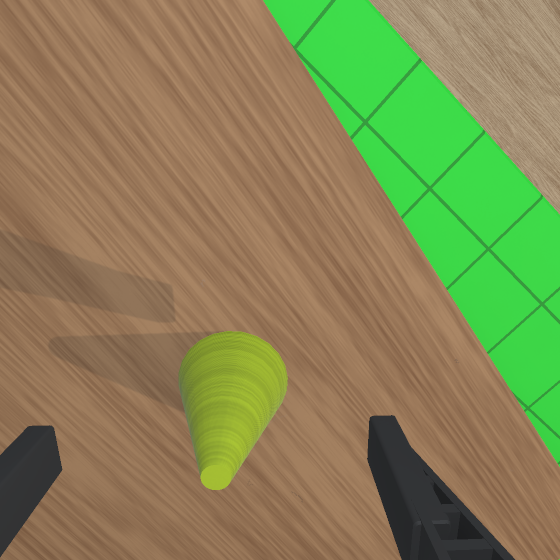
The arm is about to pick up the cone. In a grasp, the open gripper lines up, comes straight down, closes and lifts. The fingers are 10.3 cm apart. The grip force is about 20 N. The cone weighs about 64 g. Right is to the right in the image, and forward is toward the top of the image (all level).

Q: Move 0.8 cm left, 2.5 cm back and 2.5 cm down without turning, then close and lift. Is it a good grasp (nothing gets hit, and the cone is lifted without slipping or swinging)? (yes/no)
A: yes

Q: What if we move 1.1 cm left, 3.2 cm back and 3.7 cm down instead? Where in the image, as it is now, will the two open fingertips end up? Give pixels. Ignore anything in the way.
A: (90, 451) and (319, 444)

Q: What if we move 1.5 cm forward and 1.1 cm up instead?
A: (31, 430) and (379, 420)
